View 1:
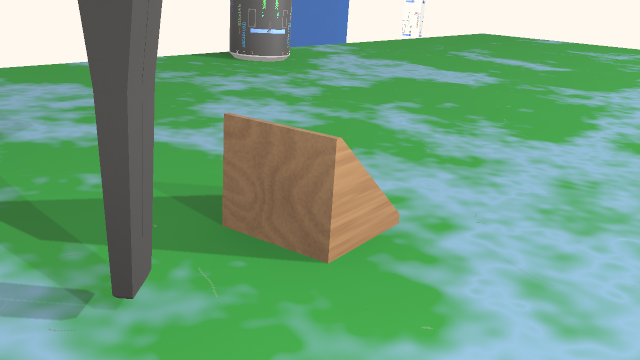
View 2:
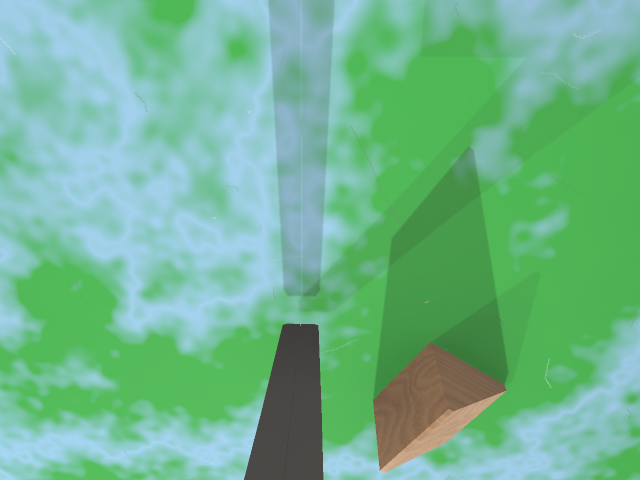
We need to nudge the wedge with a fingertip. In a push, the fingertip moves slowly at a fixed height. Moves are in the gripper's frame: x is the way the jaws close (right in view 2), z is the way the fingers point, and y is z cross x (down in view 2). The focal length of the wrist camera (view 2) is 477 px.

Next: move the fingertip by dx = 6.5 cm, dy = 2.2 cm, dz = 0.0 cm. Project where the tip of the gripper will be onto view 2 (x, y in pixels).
(473, 377)

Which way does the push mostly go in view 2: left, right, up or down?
right

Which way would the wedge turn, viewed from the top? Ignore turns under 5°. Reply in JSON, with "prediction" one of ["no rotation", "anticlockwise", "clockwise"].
{"prediction": "clockwise"}

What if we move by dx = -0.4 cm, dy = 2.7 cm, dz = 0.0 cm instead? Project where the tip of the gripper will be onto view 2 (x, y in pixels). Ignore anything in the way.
(291, 383)
